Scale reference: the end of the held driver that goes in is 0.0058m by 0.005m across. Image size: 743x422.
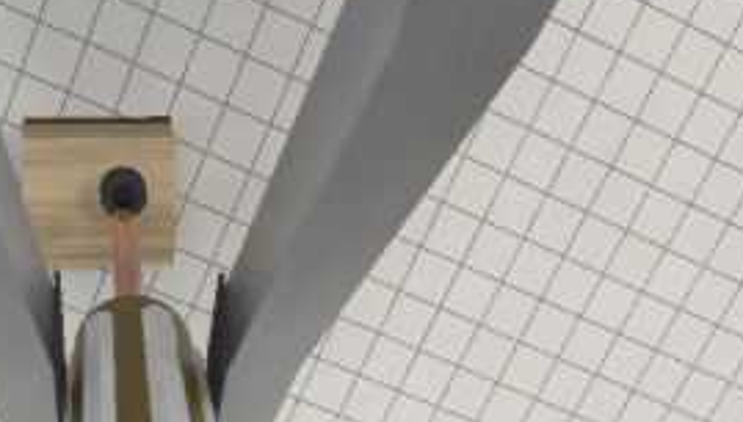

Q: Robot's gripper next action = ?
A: Tilt the held driver's back end 3° toward the top of the picture, pivoting on its tip. Shift the held driver 3.5 mm toward the top of the picture. Then slide it straight in.
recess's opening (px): (123, 196)
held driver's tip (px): (123, 220)
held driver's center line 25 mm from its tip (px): (126, 253)
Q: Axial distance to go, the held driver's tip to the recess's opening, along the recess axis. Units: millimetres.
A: Unclear from nearly end-on: roughly 4 to 34 mm. A look from the side would help.
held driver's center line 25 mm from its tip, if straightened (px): (128, 248)
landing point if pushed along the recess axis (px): (122, 210)
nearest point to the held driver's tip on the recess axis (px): (125, 205)
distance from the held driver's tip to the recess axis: 3.5 mm
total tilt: 3°
